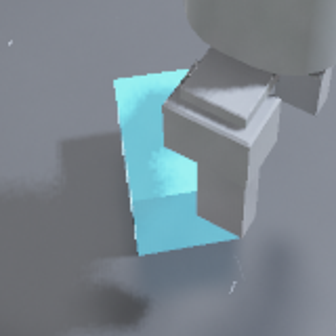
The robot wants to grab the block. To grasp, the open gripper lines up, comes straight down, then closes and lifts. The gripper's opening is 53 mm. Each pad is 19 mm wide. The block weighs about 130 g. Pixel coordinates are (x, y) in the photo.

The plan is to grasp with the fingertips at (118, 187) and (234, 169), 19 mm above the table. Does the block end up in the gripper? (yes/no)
yes
